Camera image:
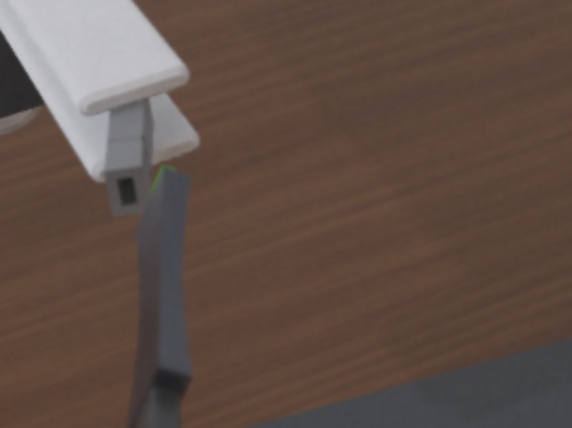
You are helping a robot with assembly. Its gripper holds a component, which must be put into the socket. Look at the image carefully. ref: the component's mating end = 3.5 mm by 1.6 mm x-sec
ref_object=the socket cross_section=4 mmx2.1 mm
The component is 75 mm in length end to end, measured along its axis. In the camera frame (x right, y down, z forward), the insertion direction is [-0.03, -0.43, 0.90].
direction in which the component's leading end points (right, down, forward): [-0.03, -0.43, 0.90]
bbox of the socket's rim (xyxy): [116, 176, 138, 206]
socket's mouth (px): (127, 191)

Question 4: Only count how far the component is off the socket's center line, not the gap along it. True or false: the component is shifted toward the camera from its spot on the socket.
True

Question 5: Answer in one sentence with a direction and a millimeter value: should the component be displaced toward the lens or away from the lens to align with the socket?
It should be displaced 7.0 mm away from the lens.
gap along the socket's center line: 8.1 mm
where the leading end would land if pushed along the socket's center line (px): (164, 144)
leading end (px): (163, 178)

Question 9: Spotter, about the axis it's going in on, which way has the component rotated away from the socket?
Clockwise
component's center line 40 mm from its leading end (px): (158, 399)

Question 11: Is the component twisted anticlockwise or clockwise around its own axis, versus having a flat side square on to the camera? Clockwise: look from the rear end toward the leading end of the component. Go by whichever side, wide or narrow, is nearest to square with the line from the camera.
clockwise
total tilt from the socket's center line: 0°
